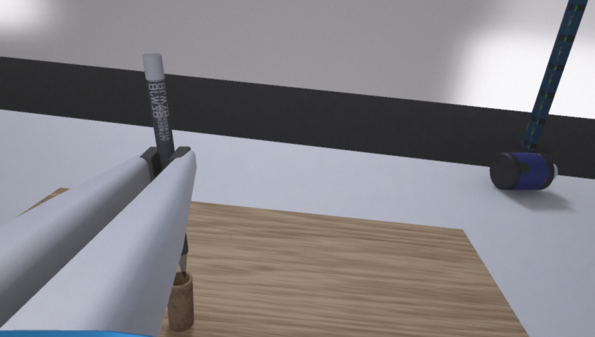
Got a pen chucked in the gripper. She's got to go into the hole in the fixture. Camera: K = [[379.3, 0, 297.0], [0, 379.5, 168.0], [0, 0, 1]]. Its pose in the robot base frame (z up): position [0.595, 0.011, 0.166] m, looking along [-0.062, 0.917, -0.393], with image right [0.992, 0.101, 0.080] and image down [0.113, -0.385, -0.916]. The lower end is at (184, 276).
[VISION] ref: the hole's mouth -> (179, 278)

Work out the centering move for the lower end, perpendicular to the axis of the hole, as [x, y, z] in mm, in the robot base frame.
[-2.9, -0.1, 0.0]

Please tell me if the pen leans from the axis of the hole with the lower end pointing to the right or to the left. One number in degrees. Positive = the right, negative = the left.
4

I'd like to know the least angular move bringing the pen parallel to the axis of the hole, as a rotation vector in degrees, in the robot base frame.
[0, 5, 0]

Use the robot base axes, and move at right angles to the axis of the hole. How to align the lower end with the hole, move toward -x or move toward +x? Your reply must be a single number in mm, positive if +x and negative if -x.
-2.9

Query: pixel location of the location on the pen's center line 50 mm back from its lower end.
(172, 191)

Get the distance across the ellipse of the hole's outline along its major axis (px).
21 px

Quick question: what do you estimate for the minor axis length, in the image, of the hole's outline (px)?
13 px

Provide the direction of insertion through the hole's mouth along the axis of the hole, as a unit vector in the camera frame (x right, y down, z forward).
[-0.08, 0.92, 0.39]

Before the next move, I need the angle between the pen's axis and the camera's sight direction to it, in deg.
53°

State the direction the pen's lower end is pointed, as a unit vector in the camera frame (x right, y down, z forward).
[0.00, 0.92, 0.39]

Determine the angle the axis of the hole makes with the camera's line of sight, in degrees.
51°

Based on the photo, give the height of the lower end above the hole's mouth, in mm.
1.7 mm

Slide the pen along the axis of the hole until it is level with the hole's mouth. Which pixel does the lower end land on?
(184, 279)
